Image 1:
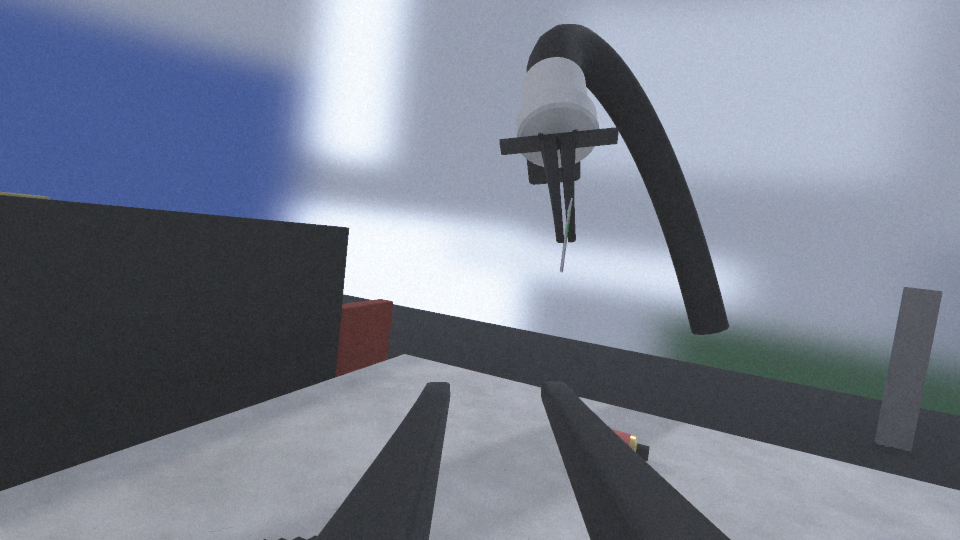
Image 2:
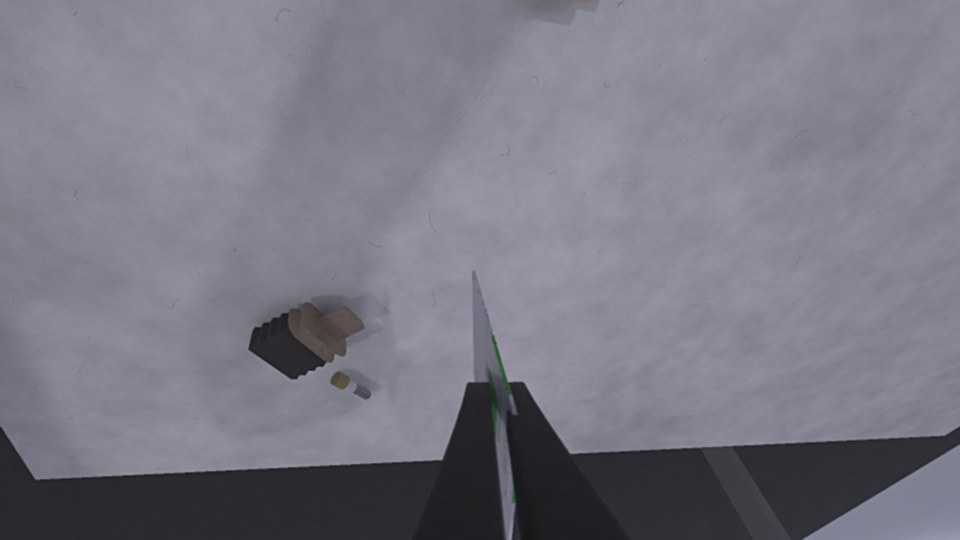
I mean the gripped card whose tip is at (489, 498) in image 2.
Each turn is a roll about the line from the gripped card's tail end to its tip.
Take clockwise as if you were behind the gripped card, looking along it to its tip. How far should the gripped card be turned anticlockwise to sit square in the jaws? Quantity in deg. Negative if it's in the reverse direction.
-10
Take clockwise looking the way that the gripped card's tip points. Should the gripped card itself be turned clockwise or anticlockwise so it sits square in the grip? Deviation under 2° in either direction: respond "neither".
Clockwise
